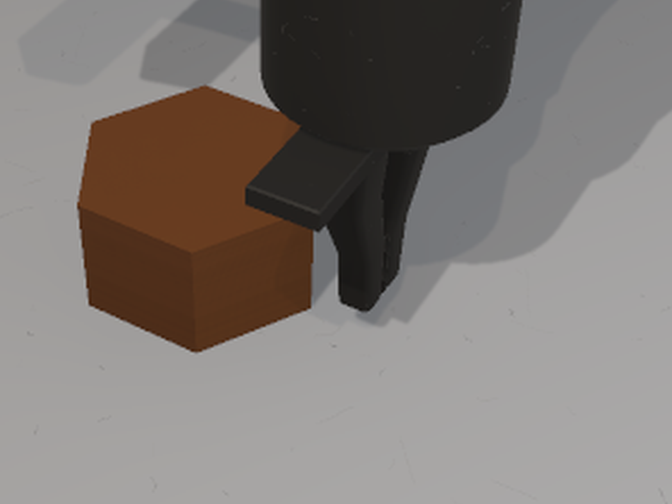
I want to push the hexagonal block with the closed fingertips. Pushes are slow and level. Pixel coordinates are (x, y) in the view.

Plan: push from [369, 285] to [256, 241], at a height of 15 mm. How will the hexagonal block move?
It slides along with almost no turn.
